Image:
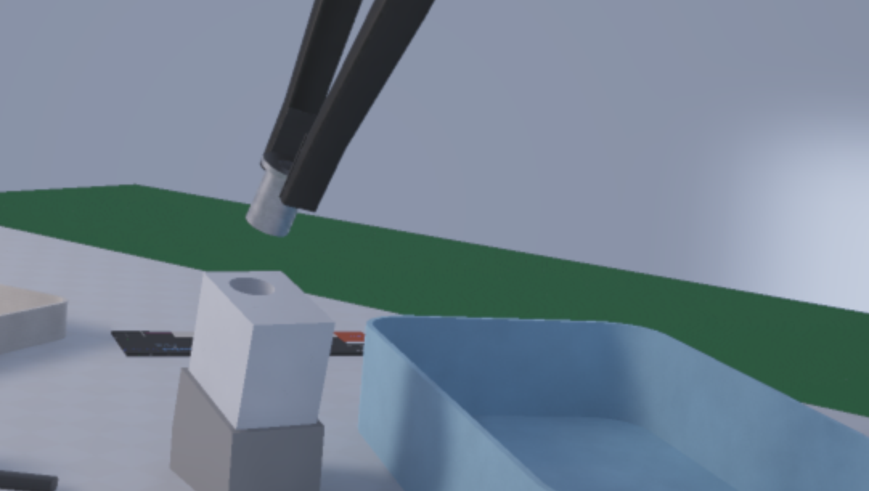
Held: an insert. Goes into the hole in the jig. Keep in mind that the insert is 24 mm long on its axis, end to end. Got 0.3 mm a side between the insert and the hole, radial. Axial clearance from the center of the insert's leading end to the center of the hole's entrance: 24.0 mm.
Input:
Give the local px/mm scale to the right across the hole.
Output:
2.7
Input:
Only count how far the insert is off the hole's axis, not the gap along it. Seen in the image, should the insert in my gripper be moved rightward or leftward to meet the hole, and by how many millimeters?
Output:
Leftward, 2 mm
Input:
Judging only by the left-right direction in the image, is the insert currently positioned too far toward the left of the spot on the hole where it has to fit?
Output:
No
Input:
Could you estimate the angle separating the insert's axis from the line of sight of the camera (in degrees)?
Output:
68
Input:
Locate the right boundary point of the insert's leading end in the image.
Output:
[288, 232]
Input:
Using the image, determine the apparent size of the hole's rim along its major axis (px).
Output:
46
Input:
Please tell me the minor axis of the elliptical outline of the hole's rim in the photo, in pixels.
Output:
17
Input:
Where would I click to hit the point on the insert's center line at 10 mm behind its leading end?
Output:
[277, 201]
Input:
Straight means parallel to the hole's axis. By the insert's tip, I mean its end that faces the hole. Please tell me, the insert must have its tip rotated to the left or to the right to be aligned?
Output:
To the right.
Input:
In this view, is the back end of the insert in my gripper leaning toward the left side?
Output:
No
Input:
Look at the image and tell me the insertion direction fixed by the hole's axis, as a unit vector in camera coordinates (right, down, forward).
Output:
[-0.17, 0.94, 0.30]
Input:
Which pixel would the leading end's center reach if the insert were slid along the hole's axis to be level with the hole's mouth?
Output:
[257, 285]
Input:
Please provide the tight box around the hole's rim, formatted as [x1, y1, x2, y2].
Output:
[229, 277, 274, 295]
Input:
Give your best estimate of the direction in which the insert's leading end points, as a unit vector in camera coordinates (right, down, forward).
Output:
[-0.38, 0.86, 0.34]
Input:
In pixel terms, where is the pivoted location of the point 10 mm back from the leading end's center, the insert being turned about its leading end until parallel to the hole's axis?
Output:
[271, 199]
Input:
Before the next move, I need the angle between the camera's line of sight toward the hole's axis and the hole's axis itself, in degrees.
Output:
69
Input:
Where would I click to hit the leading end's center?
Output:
[267, 224]
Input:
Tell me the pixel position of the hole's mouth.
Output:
[252, 286]
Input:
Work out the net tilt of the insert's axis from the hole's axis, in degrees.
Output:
13
